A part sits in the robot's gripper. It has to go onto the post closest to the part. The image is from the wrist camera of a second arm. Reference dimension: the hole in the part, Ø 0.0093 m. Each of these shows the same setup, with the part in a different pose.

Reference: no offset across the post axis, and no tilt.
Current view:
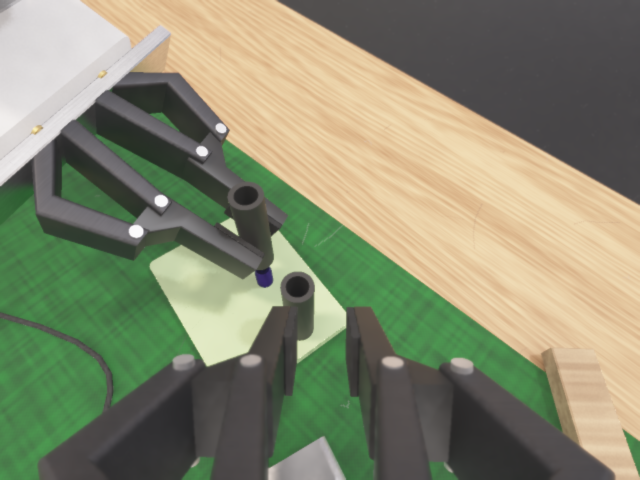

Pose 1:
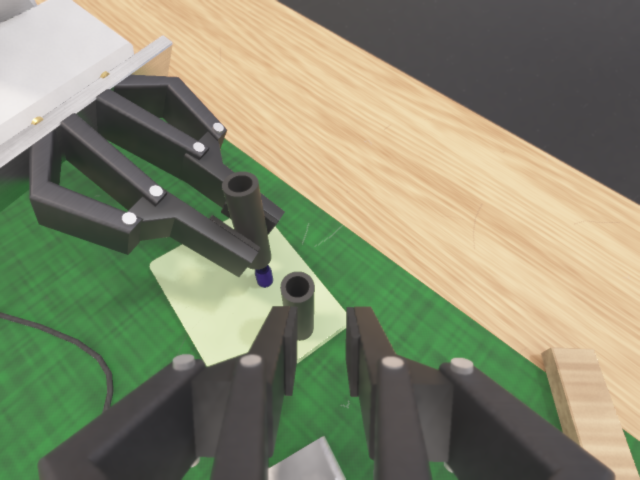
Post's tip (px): (262, 268)

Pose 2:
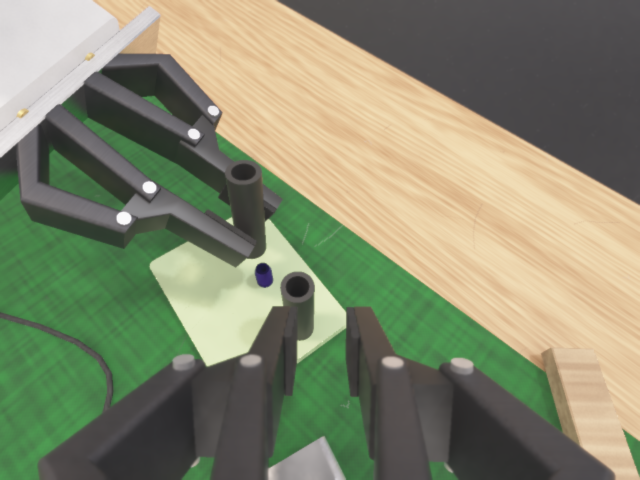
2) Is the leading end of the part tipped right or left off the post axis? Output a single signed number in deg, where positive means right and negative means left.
-5
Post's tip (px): (262, 268)

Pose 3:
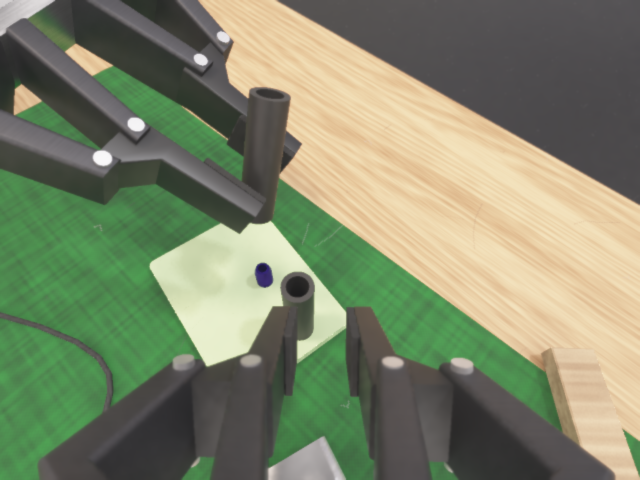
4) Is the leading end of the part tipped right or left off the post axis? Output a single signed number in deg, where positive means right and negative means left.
-15
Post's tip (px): (262, 268)

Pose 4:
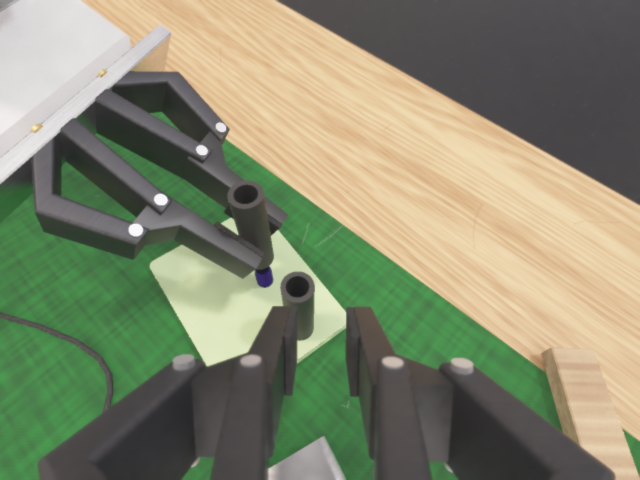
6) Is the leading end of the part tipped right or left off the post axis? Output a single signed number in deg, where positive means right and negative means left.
0
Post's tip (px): (262, 268)

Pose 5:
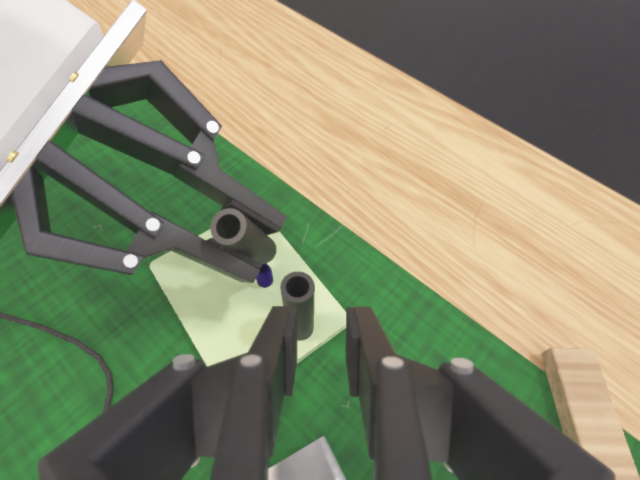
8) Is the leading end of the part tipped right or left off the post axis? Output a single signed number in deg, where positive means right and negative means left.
13
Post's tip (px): (262, 268)

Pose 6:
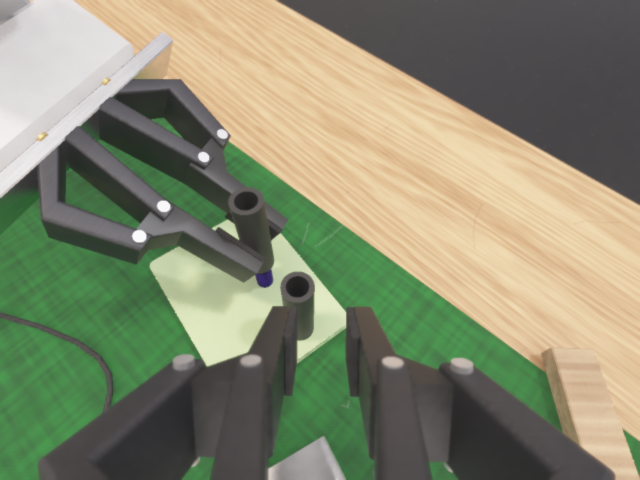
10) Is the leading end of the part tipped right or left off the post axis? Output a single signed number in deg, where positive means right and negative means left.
0
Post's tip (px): (262, 268)

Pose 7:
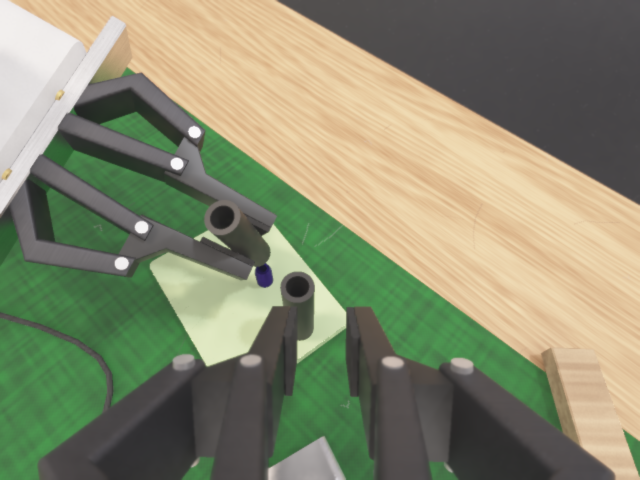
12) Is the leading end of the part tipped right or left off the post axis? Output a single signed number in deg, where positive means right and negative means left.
11
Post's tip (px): (262, 268)
